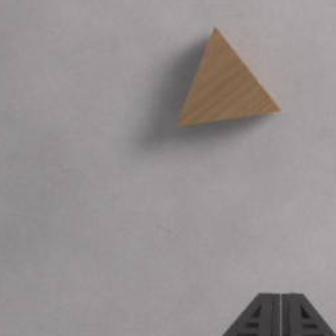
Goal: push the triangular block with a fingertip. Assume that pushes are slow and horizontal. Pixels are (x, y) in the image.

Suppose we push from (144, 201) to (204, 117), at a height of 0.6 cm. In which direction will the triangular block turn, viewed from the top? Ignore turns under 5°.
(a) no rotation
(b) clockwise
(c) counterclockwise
b
